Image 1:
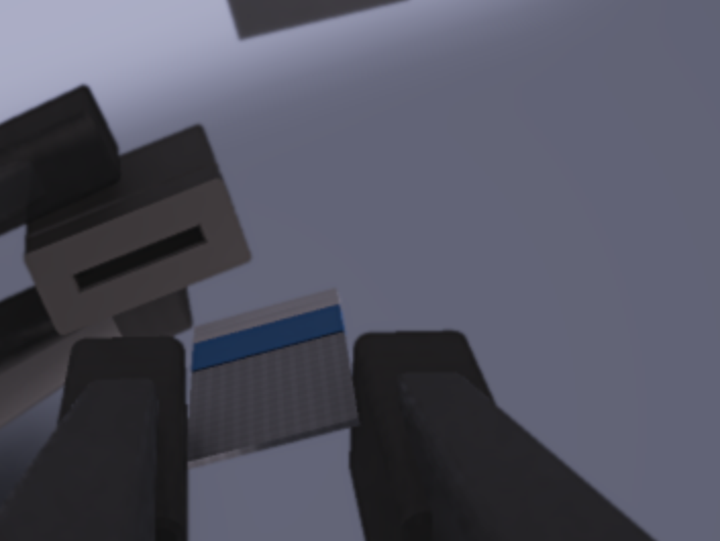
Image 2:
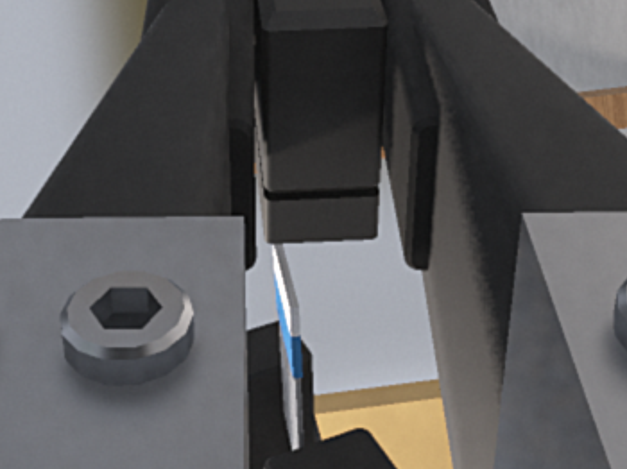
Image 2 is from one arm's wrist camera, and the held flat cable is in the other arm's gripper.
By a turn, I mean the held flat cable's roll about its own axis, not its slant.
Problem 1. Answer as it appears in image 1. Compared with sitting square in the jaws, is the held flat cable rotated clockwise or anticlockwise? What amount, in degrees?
16° anticlockwise

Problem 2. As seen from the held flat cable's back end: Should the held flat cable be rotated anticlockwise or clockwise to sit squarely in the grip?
Clockwise

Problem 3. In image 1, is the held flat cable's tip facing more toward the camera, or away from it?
Away
